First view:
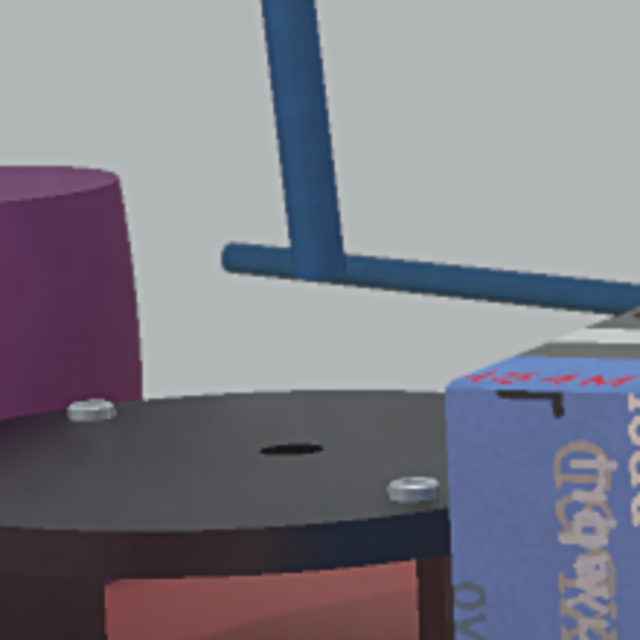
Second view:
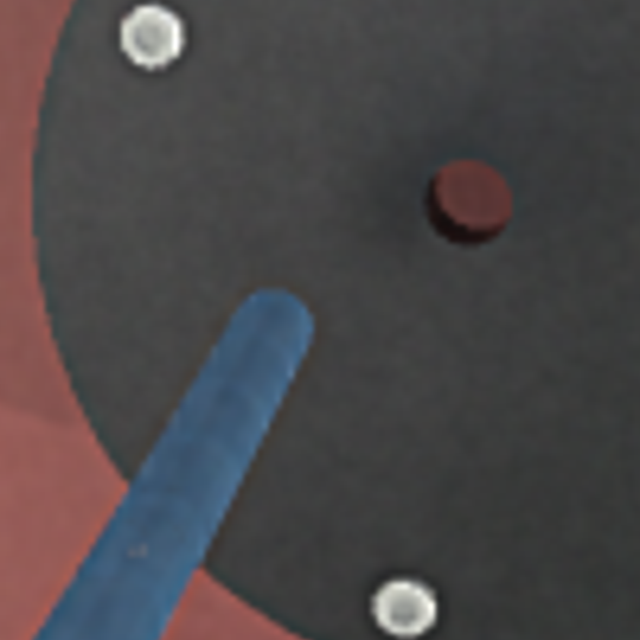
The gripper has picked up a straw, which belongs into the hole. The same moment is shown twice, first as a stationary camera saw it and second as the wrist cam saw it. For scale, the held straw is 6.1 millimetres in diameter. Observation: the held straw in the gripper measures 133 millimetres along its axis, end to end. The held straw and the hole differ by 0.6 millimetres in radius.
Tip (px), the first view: (319, 273)
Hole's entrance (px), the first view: (291, 449)
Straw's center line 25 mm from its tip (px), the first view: (294, 58)
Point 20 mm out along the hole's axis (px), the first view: (282, 273)
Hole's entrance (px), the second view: (467, 203)
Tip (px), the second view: (272, 327)
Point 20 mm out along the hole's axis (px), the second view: (413, 281)
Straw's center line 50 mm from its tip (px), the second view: (114, 610)
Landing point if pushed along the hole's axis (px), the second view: (333, 255)
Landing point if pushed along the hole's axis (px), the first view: (327, 430)

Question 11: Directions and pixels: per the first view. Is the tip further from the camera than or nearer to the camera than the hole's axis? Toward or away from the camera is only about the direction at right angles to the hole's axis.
Further

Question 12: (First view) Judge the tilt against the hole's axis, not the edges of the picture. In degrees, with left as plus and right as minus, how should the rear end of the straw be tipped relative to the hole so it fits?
-4°

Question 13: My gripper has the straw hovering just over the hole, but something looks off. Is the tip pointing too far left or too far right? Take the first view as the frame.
Too far right.

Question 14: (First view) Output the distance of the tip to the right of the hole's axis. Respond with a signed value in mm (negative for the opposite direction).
4

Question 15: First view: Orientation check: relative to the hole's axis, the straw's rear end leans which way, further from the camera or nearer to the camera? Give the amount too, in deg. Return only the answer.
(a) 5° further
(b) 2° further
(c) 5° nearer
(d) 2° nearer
c

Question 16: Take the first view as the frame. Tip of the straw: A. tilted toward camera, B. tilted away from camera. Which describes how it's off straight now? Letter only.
B
